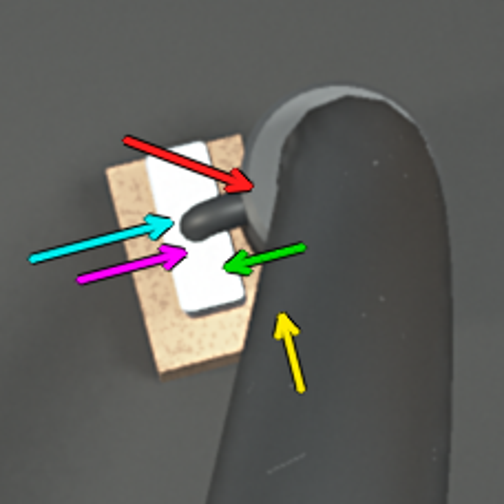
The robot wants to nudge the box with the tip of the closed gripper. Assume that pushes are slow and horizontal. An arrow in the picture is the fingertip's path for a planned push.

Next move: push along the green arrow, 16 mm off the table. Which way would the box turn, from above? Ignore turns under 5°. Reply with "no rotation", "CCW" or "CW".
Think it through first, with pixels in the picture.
The push goes from (301, 247) to (228, 267).
In the picture, it goes mostly left.
The center of mass is at (198, 264). Projected to the push's height, it's at (198, 271).
The push's line passes through the center of mass.
Pushing left, through the center of mass, slides it with almost no turn.
Answer: no rotation
